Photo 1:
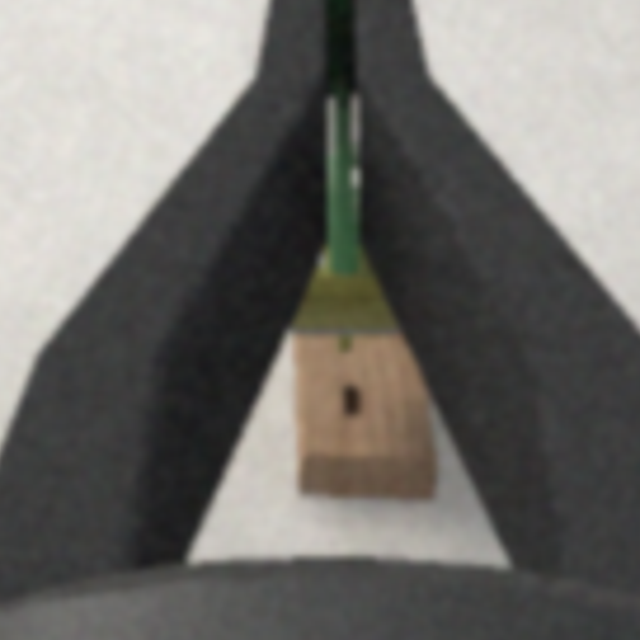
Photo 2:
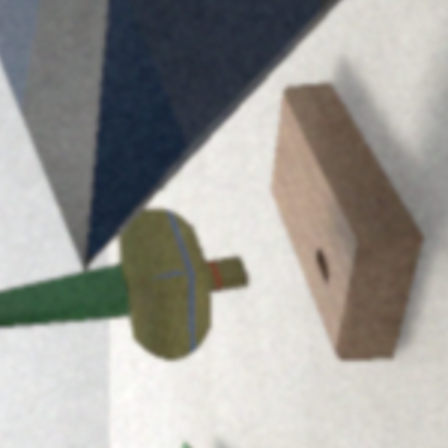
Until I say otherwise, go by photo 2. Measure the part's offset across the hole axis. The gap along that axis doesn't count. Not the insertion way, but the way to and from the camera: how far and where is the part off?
2 mm too far from the camera
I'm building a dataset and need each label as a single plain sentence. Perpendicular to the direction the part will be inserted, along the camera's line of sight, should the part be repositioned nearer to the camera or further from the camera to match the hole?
It should be repositioned nearer to the camera.
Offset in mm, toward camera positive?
-2 mm
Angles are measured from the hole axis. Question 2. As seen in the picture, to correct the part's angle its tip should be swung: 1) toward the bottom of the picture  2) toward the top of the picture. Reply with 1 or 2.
1
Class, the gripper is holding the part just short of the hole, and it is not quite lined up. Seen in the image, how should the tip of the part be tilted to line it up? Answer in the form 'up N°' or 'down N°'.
down 6.3°
